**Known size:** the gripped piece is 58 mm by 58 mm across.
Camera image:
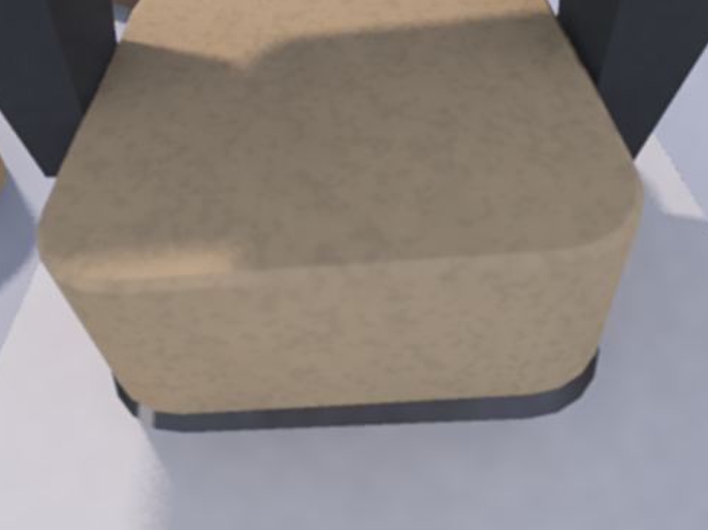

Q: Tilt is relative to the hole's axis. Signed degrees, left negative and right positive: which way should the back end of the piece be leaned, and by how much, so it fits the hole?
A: +2°
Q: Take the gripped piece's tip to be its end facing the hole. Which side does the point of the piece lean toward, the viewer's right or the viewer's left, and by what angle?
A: The viewer's right, 2°
